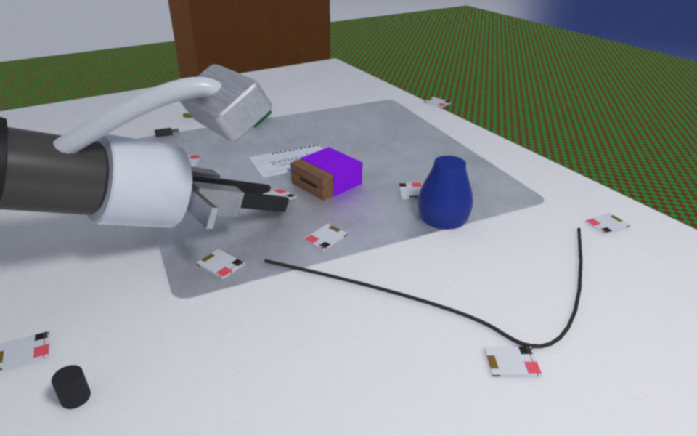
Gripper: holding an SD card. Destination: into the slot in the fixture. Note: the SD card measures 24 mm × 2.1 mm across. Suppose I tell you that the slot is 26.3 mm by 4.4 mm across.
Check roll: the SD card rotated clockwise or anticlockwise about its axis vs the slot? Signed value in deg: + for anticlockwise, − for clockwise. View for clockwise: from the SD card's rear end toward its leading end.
3
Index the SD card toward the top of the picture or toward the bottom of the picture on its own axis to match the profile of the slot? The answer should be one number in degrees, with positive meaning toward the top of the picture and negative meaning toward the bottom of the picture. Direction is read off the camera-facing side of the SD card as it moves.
-3
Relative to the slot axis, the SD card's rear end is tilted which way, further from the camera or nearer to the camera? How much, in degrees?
Nearer, 11°
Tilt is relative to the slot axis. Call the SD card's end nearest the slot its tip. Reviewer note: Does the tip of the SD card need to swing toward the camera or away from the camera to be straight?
The tip needs to swing 11° toward the camera.
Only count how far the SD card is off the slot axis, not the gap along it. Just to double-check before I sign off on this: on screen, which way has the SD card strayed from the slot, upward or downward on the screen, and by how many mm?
Downward, 1.6 mm
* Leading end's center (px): (287, 192)
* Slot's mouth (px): (307, 182)
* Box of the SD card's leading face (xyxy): [279, 188, 296, 197]
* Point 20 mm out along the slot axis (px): (292, 189)
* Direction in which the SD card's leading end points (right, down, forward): [0.62, -0.26, 0.74]
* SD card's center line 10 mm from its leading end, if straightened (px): (279, 196)
